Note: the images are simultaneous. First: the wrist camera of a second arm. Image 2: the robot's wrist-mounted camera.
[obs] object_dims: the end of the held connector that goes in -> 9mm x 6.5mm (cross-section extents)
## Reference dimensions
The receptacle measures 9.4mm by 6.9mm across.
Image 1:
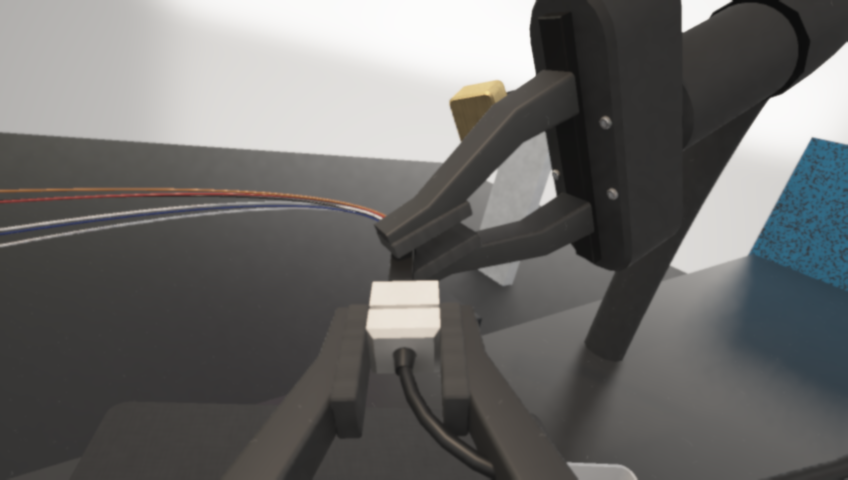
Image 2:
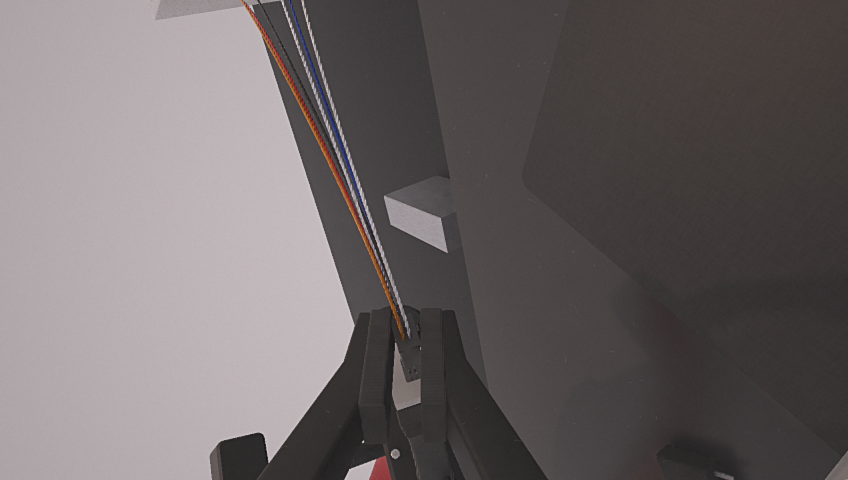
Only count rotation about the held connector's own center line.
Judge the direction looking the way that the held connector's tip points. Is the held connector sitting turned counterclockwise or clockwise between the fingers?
counterclockwise
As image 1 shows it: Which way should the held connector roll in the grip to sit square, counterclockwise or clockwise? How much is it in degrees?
16 deg counterclockwise
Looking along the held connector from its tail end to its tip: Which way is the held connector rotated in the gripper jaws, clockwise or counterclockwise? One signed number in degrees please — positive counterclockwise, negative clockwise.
16
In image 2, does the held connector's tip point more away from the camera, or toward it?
away
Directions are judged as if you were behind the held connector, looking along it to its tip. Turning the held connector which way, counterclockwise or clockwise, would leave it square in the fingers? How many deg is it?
16 deg clockwise
